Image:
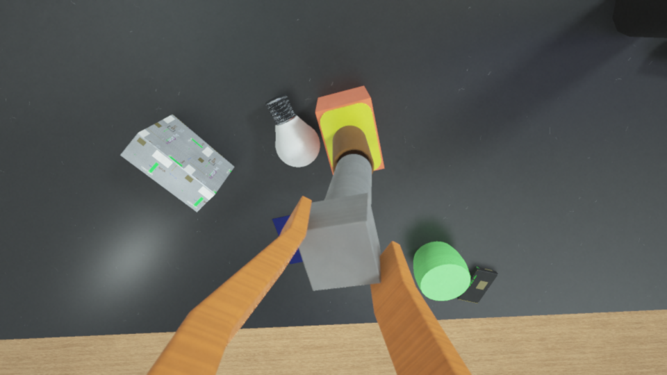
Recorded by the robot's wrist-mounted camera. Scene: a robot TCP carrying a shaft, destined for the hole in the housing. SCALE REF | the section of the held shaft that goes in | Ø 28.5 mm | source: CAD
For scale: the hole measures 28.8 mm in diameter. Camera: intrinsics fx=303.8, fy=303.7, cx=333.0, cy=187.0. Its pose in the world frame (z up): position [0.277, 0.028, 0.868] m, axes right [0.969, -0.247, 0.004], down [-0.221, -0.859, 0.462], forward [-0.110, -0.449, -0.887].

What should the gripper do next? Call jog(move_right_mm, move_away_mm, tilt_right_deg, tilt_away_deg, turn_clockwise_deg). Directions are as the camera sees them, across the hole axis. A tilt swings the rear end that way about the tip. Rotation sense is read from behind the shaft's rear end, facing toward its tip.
jog(0.1, -0.1, 6, 6, 0)
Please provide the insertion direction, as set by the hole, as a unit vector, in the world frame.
[0.00, 0.00, -1.00]
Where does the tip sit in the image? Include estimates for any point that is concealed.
(353, 170)
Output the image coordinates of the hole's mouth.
(353, 167)
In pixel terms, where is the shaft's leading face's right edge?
(369, 168)
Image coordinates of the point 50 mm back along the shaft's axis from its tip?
(349, 197)
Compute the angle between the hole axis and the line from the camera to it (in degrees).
24°
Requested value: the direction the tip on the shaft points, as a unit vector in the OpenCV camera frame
[0.12, -0.39, 0.91]
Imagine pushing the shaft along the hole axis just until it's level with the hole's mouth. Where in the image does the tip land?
(353, 167)
